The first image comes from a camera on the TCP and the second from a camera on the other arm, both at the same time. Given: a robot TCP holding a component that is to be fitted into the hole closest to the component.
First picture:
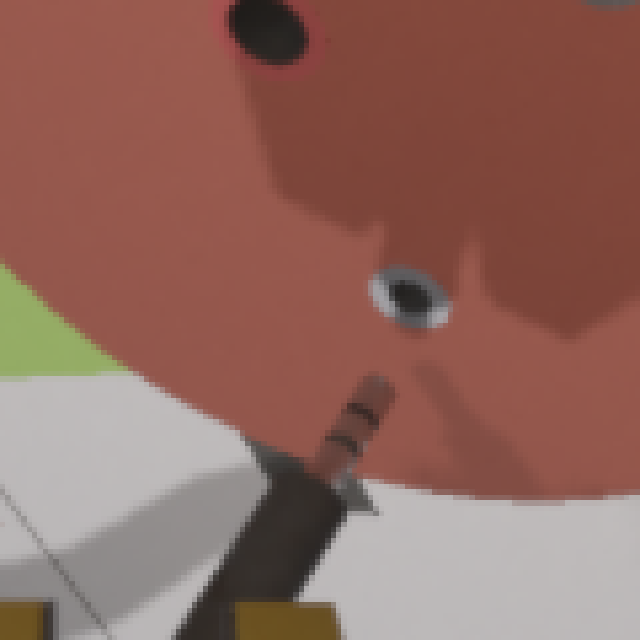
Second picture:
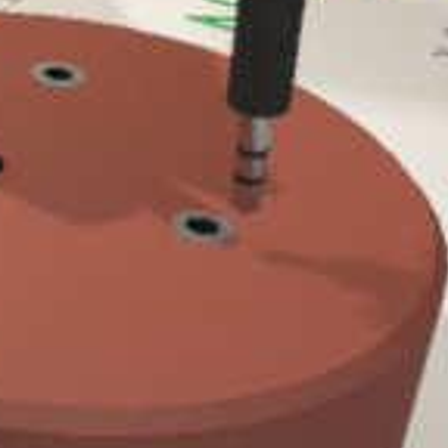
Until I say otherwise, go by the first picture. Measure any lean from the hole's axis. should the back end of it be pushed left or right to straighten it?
right
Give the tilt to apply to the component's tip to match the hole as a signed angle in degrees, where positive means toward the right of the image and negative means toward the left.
-5.1°
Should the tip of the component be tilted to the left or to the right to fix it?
The tip should be tilted to the left.
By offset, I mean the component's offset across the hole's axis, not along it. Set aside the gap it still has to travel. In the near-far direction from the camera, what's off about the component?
It's too far from the camera.
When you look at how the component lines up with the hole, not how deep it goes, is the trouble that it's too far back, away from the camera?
Yes
